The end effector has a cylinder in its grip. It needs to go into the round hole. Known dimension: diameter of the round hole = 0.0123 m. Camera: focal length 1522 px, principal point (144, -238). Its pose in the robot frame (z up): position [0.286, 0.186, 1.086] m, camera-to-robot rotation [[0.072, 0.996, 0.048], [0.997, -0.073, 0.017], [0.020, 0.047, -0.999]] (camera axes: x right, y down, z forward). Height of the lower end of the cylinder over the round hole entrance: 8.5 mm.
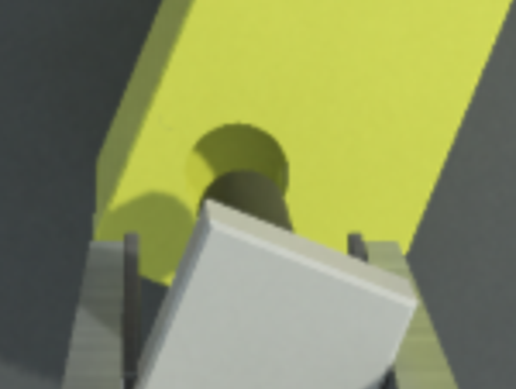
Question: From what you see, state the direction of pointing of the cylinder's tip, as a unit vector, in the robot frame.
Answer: [0.00, 0.02, -1.00]
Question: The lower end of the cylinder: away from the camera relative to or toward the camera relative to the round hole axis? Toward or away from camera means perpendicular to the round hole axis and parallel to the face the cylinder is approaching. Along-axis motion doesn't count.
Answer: away
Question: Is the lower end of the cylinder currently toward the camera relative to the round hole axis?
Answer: no
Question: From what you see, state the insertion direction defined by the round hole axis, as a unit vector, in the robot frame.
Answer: [0.00, 0.00, -1.00]
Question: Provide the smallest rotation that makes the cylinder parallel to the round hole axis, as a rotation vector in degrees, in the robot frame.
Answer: [-1, 0, 0]
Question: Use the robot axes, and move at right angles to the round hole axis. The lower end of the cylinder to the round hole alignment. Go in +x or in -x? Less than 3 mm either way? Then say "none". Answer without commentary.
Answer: none
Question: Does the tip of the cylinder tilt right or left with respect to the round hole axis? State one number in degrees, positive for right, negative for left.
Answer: 1
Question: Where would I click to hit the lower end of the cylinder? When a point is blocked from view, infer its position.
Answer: (242, 214)
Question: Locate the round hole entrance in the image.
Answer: (236, 175)
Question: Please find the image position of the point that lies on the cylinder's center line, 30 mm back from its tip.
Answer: (263, 327)
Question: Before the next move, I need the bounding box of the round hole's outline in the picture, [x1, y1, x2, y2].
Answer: [184, 123, 289, 227]
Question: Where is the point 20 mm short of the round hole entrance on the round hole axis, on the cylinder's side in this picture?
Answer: (252, 237)
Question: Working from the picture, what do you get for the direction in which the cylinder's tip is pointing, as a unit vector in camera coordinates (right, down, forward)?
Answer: [0.00, -0.04, 1.00]
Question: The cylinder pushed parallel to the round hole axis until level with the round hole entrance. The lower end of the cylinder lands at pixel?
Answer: (236, 189)
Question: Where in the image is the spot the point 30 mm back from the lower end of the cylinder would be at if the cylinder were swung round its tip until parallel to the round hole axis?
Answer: (270, 328)
